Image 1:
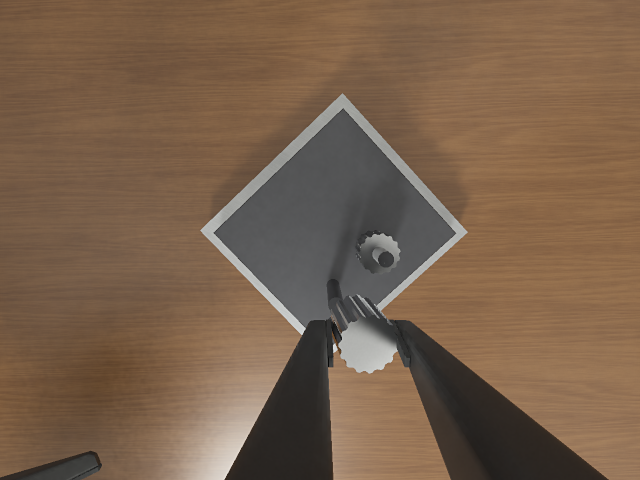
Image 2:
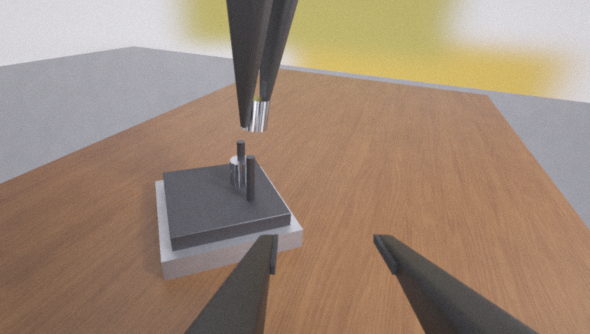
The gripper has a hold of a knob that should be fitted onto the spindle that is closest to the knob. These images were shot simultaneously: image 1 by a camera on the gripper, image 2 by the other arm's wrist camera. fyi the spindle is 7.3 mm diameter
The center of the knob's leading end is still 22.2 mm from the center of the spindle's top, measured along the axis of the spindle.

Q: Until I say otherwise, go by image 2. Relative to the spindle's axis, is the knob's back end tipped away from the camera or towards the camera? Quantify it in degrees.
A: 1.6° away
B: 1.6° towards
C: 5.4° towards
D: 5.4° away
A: D
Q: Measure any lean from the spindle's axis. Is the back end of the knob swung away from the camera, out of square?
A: Yes
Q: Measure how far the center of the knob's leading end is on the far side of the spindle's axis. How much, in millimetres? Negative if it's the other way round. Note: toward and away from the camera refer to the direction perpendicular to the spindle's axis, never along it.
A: 5.5
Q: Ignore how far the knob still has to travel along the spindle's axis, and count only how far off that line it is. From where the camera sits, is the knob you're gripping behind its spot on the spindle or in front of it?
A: Behind
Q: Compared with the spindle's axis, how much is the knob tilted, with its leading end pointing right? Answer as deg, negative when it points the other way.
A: -5.8
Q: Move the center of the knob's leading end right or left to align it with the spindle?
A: Left
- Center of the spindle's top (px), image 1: [336, 305]
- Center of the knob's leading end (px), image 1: [353, 319]
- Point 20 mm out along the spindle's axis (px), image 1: [338, 318]
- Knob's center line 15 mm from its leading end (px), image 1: [363, 334]
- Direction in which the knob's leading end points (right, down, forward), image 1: [-0.13, -0.15, 0.98]
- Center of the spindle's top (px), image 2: [250, 156]
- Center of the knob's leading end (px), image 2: [253, 128]
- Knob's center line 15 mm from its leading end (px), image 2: [255, 109]
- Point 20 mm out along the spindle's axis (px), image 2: [250, 133]
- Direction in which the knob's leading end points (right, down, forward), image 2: [-0.14, 0.92, 0.38]
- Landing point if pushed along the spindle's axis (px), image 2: [253, 153]
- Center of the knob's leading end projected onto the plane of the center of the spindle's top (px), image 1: [349, 304]
